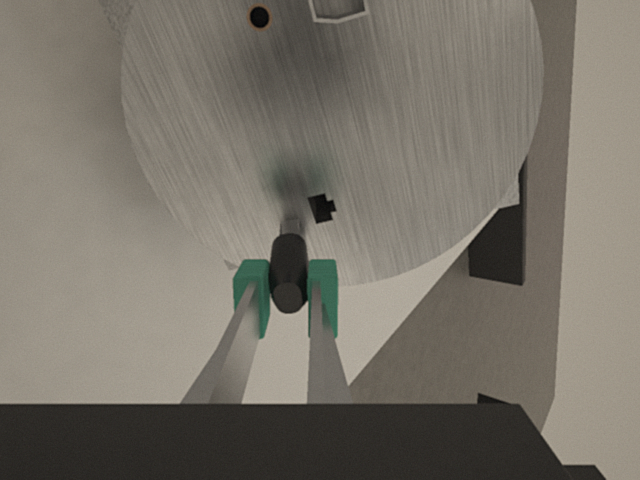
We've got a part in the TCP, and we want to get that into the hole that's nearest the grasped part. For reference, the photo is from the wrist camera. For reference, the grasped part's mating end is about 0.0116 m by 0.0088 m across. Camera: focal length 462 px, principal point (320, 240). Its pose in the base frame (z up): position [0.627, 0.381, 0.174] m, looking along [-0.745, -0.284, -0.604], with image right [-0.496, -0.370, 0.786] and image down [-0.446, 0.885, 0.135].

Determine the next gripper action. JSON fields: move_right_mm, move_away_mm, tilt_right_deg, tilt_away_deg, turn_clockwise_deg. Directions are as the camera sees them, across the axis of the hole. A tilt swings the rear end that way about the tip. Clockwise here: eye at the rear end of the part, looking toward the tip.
{"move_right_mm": 10.3, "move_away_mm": -10.5, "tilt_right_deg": -1, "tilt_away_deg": 5, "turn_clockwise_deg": -9}

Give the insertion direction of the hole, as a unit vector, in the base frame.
[-0.38, -0.72, -0.58]

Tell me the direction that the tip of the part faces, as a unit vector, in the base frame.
[-0.43, -0.66, -0.62]
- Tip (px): (291, 233)
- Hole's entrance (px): (320, 208)
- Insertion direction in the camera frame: [0.00, -0.55, 0.84]
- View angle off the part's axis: 27.7°
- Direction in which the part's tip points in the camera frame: [-0.03, -0.48, 0.88]
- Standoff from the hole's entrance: 0.0014 m
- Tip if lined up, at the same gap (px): (320, 210)
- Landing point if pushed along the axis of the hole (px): (291, 231)
